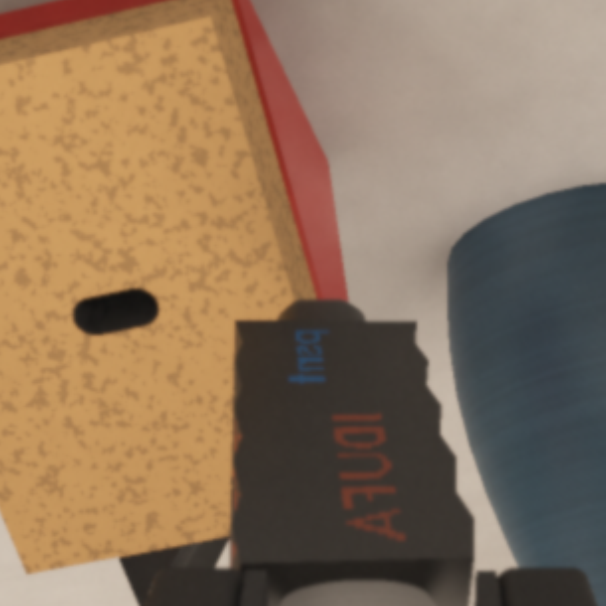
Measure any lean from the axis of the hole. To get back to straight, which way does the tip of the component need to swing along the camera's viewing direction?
Toward the camera
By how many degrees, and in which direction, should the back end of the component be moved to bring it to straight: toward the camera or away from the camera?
2°, away from the camera
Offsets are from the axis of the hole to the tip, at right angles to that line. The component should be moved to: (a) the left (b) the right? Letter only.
a
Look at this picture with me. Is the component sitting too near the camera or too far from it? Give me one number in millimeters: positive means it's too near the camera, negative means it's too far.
+9 mm
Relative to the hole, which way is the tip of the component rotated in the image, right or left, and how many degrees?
Left, 6 degrees
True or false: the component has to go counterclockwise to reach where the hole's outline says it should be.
True.
